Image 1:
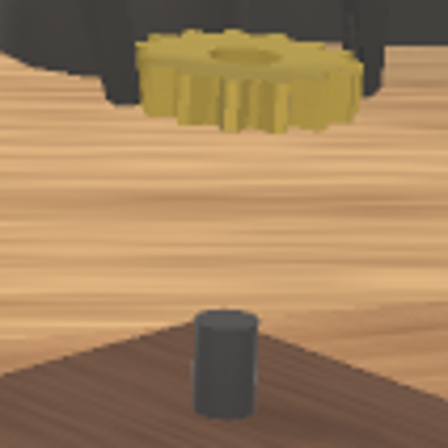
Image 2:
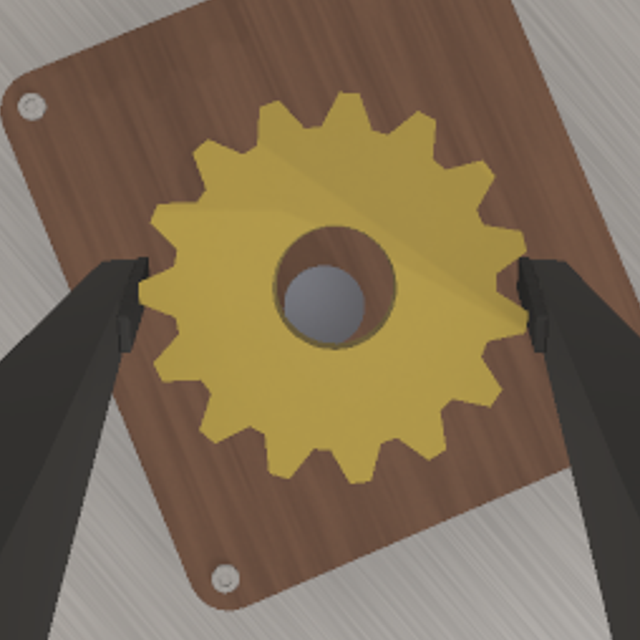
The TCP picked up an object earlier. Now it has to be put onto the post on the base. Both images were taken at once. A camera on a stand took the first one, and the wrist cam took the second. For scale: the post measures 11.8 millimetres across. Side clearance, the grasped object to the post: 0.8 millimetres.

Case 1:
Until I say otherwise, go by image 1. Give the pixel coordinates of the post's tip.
(226, 319)

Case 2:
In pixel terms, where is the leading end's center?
(242, 104)

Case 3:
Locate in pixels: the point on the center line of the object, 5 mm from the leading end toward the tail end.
(243, 78)

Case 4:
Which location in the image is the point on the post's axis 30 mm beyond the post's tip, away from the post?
(232, 163)

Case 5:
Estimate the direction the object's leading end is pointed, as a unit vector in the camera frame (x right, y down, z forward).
[-0.06, 0.98, 0.20]

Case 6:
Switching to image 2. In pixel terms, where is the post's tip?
(324, 306)

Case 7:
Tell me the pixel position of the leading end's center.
(335, 284)

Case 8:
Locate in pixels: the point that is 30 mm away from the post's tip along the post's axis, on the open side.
(331, 312)

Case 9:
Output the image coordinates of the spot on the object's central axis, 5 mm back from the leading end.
(334, 286)

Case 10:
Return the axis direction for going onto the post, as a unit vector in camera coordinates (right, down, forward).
[-0.04, 0.05, 1.00]

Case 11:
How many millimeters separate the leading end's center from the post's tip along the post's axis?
42.0 mm

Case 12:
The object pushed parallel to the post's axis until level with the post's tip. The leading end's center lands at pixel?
(324, 281)

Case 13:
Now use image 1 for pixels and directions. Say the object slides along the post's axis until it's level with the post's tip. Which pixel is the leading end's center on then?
(234, 325)

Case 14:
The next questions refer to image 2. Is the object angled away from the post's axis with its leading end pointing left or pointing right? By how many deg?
Right, 2°

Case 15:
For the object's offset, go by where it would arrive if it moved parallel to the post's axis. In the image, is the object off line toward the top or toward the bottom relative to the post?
Toward the top
